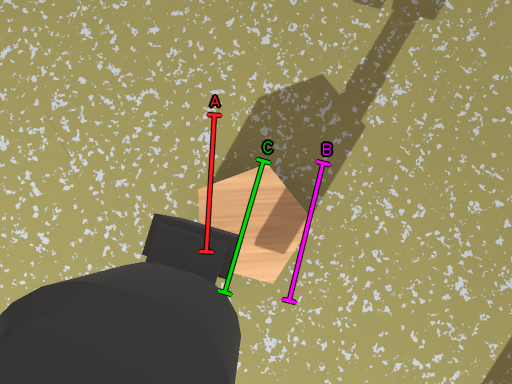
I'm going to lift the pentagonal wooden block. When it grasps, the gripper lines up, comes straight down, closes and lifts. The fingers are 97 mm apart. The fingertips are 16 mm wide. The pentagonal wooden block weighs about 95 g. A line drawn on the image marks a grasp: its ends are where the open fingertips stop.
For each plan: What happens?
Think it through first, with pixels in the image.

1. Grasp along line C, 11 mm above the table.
Open fingertips: [224, 292] and [263, 161]
Way in: clear.
The fingers overlap it by 29 mm from their tips.
Width at the pads: 74 mm
Once gripped, the pads press on it head-on.
Weight: about 95 g
Center of mass: [250, 224], 5 mm horizontally from the middle of where it's gripped
The pads can hold that.
Answer: It's held firmly, and lifts cleanly.
